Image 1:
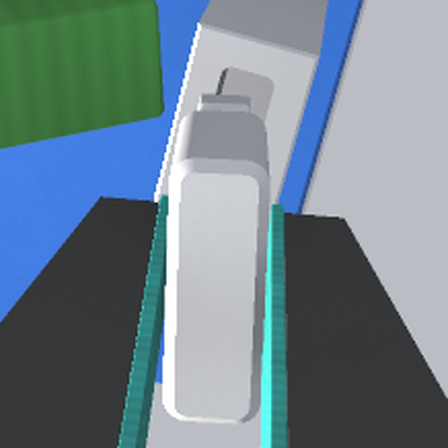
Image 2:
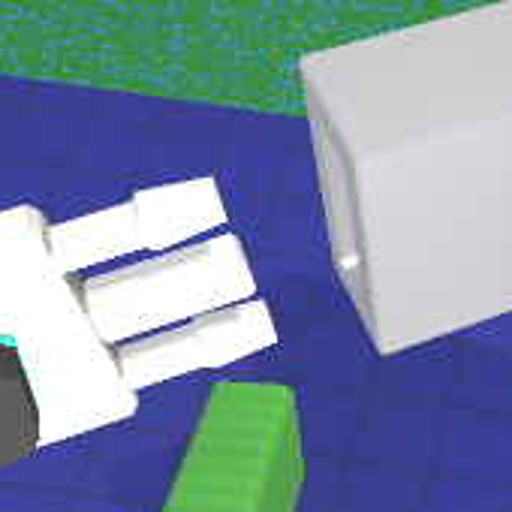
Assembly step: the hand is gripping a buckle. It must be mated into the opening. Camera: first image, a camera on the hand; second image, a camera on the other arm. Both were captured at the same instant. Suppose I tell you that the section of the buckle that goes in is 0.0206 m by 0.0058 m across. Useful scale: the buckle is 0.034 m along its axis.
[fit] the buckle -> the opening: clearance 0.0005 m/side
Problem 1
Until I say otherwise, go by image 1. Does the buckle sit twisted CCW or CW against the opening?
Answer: It sits twisted 12° CCW.

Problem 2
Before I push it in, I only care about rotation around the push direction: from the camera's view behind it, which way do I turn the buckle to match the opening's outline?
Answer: Clockwise

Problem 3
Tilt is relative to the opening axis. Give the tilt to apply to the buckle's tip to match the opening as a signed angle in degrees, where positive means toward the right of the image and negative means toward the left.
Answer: +5°

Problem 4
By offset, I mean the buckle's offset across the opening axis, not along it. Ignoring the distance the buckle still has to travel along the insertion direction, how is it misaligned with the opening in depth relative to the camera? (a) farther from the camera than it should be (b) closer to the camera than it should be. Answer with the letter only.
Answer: b

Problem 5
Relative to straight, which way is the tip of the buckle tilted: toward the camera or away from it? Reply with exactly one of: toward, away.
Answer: away

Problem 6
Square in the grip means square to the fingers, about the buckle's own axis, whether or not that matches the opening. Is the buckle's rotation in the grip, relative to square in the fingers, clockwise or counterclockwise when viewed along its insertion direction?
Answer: Counterclockwise

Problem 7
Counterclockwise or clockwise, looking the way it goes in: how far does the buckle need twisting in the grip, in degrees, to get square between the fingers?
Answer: clockwise, 2 degrees
